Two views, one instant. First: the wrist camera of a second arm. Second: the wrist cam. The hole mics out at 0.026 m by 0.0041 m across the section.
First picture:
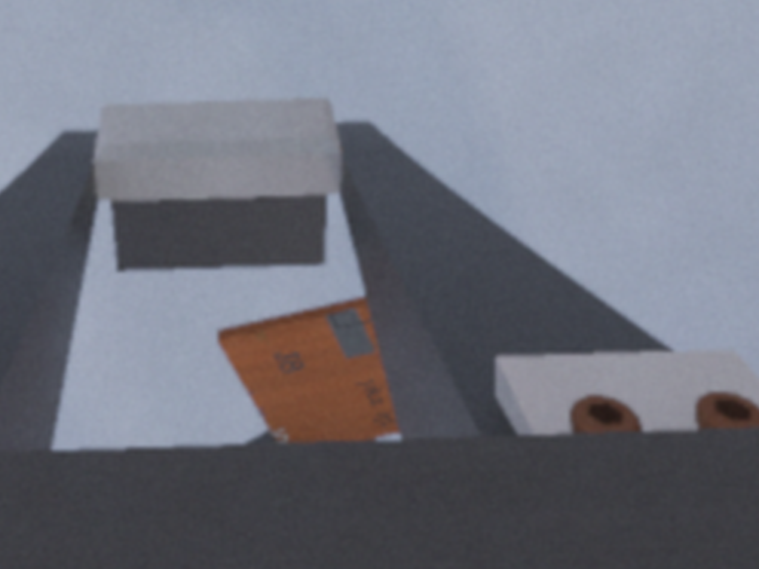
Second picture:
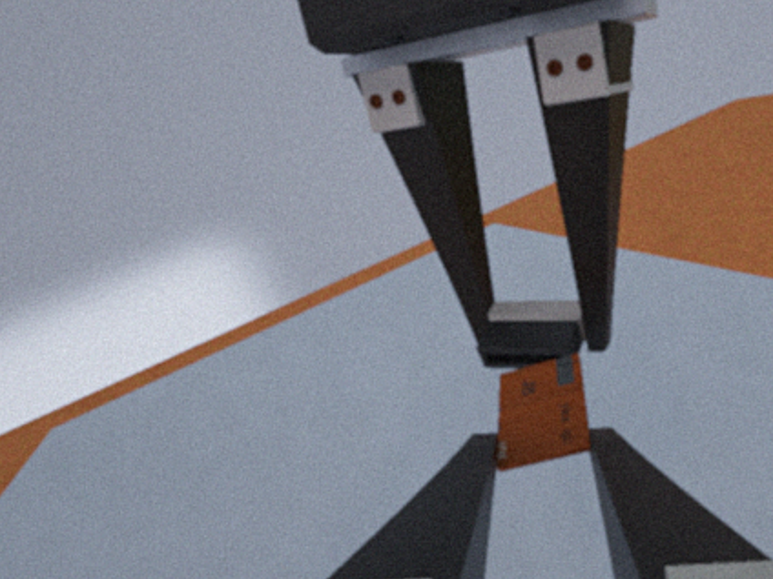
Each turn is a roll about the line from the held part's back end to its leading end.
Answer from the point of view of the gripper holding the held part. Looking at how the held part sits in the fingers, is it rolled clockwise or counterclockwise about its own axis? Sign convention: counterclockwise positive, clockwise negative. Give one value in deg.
+17.0

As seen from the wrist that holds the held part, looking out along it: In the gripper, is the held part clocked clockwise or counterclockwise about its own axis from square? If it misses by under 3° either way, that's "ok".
Counterclockwise

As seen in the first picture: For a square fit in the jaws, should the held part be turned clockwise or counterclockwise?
Counterclockwise

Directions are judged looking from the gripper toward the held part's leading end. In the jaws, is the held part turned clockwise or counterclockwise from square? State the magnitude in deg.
Counterclockwise, 17.0°
